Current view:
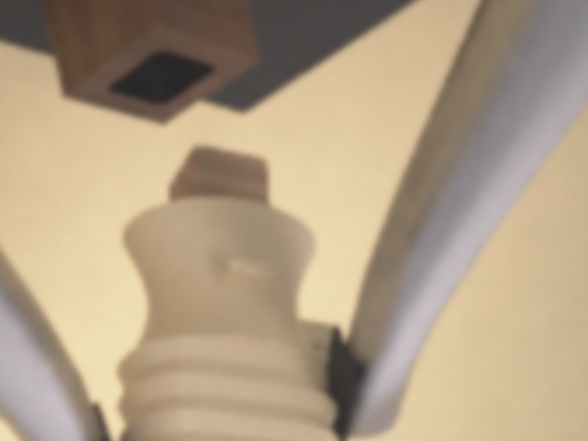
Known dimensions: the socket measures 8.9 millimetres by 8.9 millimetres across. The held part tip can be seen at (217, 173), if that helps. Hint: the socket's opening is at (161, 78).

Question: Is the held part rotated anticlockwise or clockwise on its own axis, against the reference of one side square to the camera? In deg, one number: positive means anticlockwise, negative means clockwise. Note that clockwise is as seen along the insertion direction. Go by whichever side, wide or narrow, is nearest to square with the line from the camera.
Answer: -23.0

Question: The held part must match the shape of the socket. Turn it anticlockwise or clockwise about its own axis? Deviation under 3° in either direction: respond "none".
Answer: Clockwise

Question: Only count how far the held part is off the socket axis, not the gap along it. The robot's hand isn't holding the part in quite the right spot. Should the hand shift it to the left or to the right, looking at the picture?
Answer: It should shift it to the left.

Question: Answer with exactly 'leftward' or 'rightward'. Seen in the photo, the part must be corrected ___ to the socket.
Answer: leftward

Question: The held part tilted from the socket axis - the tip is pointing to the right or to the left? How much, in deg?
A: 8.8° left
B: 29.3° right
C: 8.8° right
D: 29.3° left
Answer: C

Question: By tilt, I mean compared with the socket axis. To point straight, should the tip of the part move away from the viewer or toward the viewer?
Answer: toward

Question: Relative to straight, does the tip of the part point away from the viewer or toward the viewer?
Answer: away

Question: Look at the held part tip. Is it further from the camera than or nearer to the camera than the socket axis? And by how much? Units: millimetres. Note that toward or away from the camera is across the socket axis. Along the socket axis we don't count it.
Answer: Further, 2.4 mm

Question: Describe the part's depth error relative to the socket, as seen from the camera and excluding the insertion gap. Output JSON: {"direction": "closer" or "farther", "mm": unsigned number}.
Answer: {"direction": "farther", "mm": 2.4}

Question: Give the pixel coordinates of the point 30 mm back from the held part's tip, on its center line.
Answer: (228, 435)

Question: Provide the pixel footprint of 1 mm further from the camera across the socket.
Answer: 4.7

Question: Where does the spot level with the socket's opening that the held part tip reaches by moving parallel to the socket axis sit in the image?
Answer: (197, 81)

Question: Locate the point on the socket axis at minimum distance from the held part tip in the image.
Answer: (181, 171)
